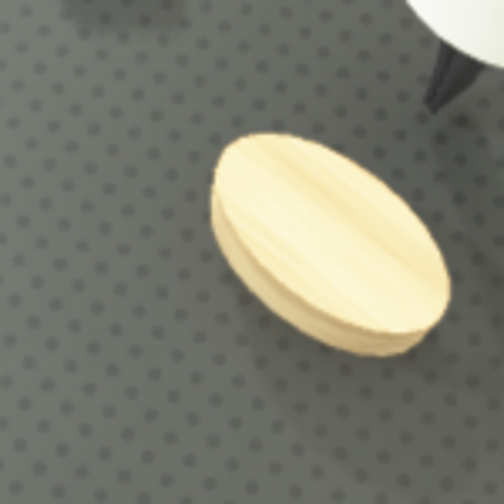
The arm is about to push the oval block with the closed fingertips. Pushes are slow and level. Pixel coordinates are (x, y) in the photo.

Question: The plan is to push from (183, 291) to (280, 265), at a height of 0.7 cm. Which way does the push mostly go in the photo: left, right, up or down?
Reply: right

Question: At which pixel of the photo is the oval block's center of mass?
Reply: (324, 247)

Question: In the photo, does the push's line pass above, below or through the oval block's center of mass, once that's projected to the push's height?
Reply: Through it

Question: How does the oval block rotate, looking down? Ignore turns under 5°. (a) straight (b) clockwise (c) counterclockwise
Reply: a
